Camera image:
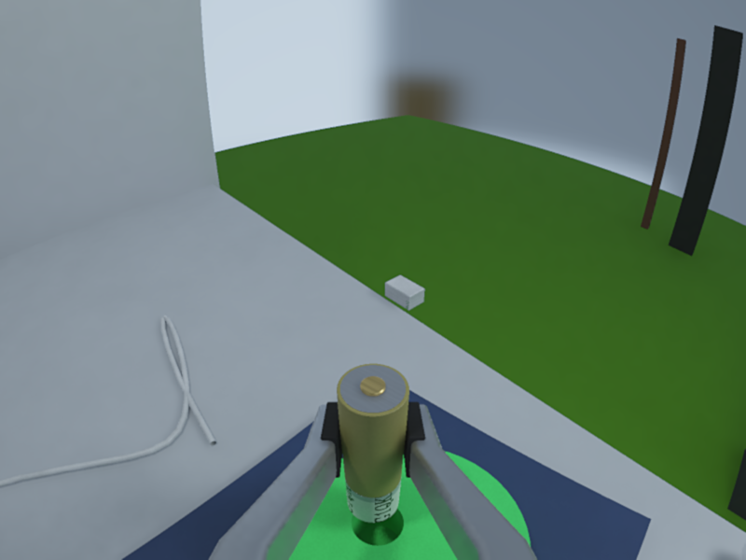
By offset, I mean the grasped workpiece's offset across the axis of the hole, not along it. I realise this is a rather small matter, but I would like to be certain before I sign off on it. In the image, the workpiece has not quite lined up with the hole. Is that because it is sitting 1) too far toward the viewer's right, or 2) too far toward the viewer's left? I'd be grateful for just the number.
2
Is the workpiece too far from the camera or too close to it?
Too far from the camera, by 5 mm.
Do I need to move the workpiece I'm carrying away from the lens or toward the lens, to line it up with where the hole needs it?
I need to move it toward the lens.
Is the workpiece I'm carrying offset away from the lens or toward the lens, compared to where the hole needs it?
It's offset away from the lens.
